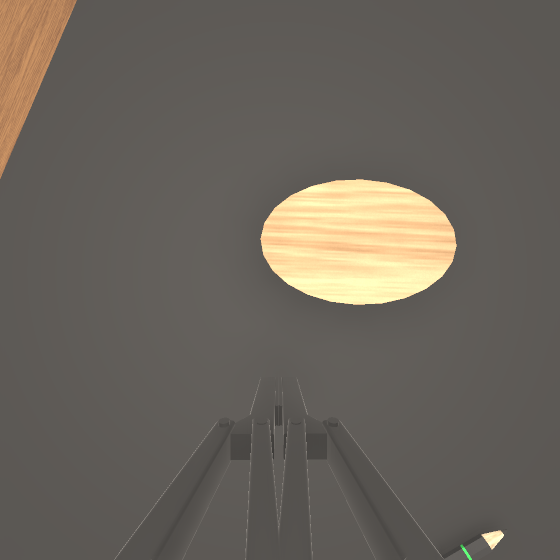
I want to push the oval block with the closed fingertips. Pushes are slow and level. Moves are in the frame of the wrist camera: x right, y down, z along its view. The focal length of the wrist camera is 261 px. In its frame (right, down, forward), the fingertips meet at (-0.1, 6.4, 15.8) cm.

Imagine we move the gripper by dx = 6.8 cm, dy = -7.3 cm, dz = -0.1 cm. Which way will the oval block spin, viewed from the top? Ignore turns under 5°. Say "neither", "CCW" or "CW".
CCW
